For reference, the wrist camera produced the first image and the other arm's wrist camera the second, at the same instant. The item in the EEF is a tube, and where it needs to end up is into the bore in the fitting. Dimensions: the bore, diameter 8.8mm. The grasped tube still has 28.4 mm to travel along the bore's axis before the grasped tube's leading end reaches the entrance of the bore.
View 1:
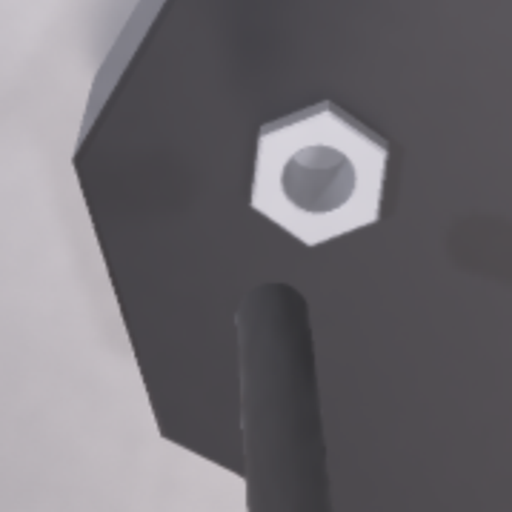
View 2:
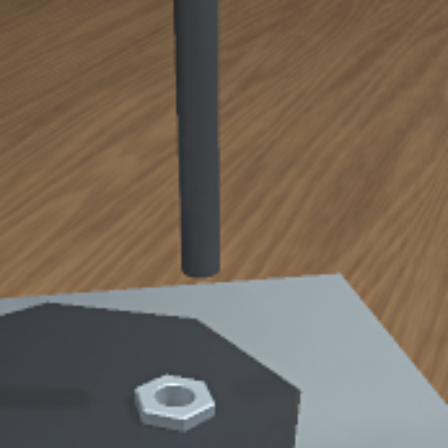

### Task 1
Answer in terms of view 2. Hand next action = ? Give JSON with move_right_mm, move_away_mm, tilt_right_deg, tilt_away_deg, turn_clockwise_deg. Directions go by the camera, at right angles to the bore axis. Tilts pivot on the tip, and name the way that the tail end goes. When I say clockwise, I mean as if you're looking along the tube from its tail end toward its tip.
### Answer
{"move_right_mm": -4.3, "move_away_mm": -2.8, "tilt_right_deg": 4, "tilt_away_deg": 1, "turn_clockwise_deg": 0}
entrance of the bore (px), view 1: (319, 180)
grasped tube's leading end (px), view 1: (272, 315)
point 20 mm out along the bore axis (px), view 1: (319, 266)
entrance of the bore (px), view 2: (174, 395)
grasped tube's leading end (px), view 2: (200, 269)
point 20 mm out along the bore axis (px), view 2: (177, 312)
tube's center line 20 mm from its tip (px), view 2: (199, 173)
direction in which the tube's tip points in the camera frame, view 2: [0.03, 0.81, 0.59]
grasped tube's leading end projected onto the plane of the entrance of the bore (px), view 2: (194, 389)
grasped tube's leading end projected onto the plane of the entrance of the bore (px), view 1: (277, 188)
